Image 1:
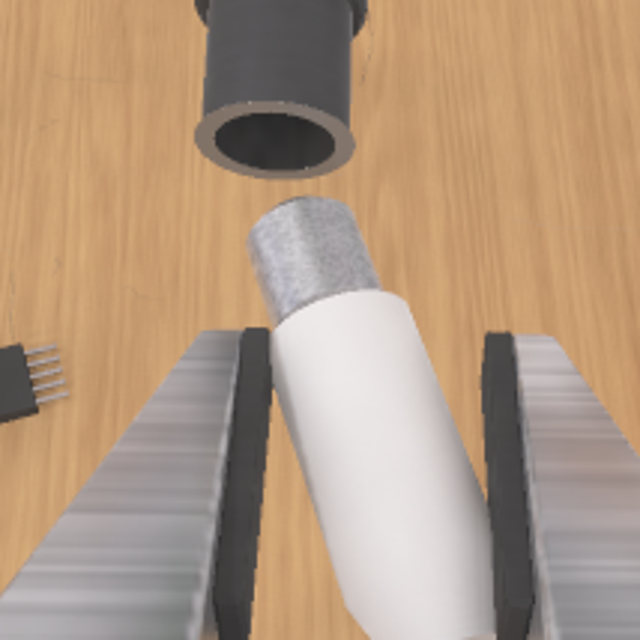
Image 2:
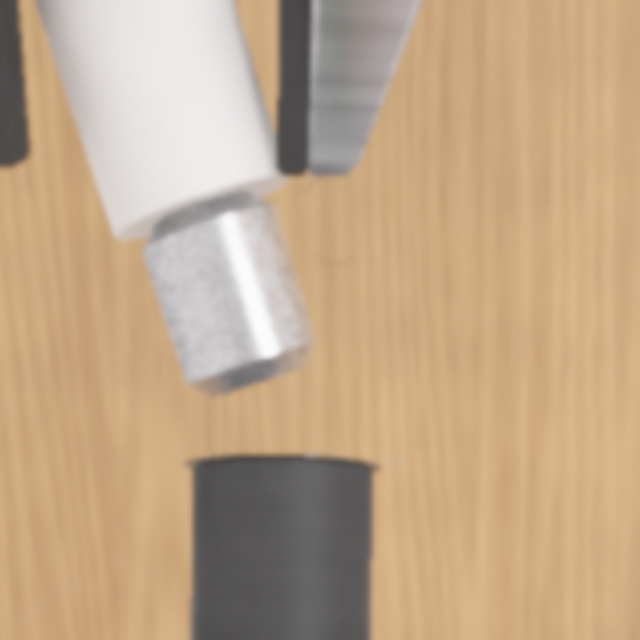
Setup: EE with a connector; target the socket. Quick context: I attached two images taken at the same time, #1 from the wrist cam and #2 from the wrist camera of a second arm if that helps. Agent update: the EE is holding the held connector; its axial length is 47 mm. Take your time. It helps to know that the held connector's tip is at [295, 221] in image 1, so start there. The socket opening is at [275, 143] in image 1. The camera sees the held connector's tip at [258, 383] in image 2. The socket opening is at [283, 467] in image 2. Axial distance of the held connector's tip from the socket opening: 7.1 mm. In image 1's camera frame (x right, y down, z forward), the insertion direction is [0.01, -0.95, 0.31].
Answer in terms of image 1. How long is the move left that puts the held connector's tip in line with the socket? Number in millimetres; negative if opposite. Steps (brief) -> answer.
Tip at [295, 221], socket at [275, 143]
Gap along the axis ≈ 7.1 mm
Pushed straight in, it lands at [298, 158]
Its miss has a component of 23.6 px right
Scale that way ≈ 9.96 px/mm
Offset = 23.6 / 9.96 = 2.4 mm
Answer: +2.4

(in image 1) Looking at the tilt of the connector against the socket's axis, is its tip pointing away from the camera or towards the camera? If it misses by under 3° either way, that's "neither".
away

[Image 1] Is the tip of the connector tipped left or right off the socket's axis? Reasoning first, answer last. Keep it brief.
Tip at [295, 221]
30 mm back along its center line: [391, 482]
If it were straight, that would be at [284, 514]
The difference has a component of 102.2 px right
At about 10.98 px/mm, that's 102.2 / 10.98 = 9.3 mm
Its back end leans asin(9.3 / 30) = 18° that way, so its tip points left
Answer: left

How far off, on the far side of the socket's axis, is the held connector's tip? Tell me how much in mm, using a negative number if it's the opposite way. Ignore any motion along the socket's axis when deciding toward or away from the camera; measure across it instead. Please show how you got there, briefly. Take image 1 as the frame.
Image 1: tip at [295, 221], socket at [275, 143]
Image 2: tip at [258, 383], socket at [283, 467]
Let g be the gap along the axis, d the offset away from image 1's camera, and s the offset to the right in image 1
s ≈ 2.4 mm
In image 1 it looks 7.6 mm out along the axis: 0.88 g + 0.48 d - 0.01 s = 7.6
In image 2 it looks 6.7 mm out along the axis: 0.99 g - 0.12 d - 0.01 s = 6.7
Solving: g = 7.1 mm, d = 2.8 mm
Answer: +2.8

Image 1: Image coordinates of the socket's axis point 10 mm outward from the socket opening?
[271, 234]

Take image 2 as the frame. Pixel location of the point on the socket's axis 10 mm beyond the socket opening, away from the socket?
[284, 339]

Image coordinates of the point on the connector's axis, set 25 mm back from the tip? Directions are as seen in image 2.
[154, 61]

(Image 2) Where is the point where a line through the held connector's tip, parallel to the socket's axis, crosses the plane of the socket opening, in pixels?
[257, 471]

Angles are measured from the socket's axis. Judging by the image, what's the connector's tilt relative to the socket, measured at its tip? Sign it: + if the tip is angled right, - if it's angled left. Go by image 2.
19°

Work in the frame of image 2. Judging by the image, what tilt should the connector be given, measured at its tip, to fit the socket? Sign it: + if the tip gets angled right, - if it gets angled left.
-19°
